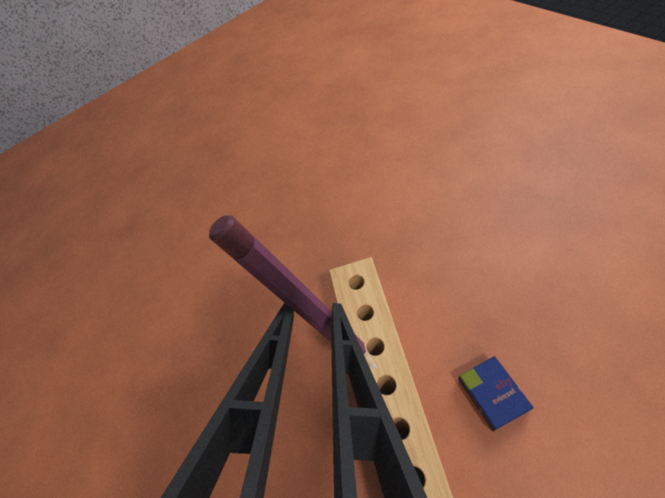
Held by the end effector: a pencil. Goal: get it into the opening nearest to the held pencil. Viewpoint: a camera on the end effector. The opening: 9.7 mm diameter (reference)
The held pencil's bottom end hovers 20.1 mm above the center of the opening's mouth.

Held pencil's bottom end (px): [376, 368]
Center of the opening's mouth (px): [386, 385]
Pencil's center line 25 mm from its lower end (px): [351, 345]
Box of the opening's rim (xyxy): [376, 375, 396, 395]
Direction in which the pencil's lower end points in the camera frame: [0.50, 0.59, 0.64]
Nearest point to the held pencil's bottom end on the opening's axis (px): [382, 375]
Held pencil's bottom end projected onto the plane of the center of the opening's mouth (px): [381, 378]
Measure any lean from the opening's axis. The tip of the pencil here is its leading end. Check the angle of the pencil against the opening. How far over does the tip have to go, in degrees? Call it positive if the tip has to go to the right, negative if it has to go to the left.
-17°
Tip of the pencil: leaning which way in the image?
Right
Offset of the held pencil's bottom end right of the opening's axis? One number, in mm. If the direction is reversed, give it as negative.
-2.4
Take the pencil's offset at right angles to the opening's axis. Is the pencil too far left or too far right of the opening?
left
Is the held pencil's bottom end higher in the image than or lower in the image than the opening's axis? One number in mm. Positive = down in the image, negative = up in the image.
-3.5
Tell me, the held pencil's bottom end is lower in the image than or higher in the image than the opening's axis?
Higher
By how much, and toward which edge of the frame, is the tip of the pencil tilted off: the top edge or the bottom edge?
9° toward the bottom edge
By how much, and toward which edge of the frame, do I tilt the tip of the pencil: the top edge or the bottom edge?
9° toward the top edge
